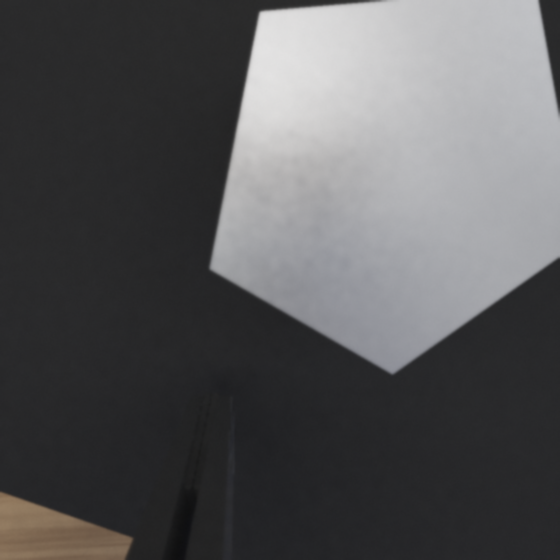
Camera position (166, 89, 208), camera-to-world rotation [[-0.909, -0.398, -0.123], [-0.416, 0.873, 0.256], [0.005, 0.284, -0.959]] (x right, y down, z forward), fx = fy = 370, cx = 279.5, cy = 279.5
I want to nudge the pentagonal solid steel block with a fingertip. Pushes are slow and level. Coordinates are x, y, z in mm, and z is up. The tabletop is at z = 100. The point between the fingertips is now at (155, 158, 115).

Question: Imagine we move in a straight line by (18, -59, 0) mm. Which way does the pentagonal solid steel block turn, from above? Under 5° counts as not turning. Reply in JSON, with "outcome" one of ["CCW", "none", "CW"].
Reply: {"outcome": "CW"}

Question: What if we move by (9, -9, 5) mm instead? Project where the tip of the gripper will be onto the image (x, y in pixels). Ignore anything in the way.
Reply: (193, 381)

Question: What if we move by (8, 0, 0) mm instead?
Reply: (189, 399)

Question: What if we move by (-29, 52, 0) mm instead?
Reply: (237, 559)

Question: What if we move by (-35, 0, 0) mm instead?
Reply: (322, 450)
